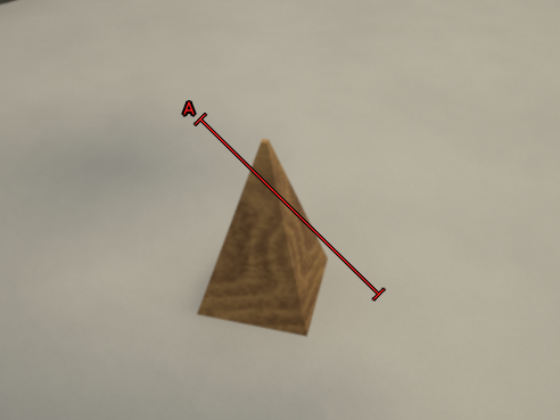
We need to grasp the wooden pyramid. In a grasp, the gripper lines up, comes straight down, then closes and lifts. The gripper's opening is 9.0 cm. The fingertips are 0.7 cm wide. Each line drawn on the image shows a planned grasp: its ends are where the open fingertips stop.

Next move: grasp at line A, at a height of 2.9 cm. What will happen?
It slips out as the fingers close.
